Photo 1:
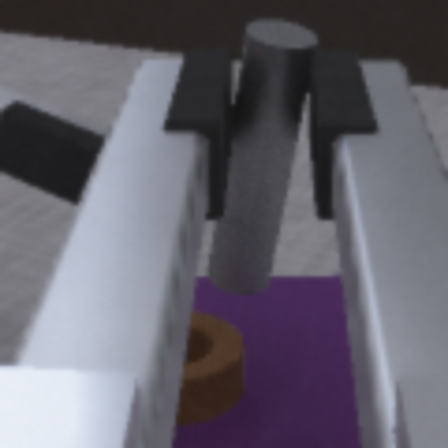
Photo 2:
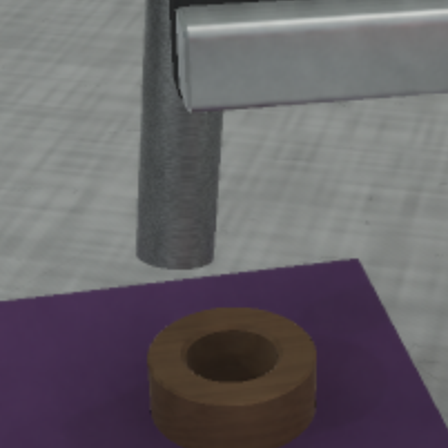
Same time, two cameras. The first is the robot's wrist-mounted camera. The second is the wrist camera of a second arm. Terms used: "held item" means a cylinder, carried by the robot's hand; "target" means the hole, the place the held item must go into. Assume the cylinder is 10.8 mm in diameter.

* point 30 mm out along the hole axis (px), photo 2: x=226, y=155
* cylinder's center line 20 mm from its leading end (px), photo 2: x=182, y=114
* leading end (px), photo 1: x=238, y=275
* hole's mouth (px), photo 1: x=175, y=342
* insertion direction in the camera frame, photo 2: [-0.01, 0.81, 0.58]
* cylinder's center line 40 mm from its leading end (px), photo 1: x=277, y=61
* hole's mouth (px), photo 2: x=232, y=352

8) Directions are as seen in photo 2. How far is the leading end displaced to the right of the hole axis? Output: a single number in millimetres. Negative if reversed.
-7.3

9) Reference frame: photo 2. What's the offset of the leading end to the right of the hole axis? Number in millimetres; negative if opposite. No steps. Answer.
-7.3

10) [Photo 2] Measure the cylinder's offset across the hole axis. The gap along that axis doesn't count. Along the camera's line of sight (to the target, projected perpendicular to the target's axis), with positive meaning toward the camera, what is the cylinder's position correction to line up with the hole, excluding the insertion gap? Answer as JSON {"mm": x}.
{"mm": 9.8}

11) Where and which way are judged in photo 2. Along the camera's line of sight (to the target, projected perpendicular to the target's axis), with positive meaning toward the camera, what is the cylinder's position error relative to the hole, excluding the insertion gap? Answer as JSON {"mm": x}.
{"mm": -9.8}
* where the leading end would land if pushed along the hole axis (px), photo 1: x=238, y=325
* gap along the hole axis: 9.9 mm
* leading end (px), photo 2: x=174, y=255
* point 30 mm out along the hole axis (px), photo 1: x=170, y=180

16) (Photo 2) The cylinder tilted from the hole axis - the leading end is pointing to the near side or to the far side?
near side
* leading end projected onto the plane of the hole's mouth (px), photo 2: x=178, y=314

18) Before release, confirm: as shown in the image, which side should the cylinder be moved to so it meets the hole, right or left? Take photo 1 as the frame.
Left
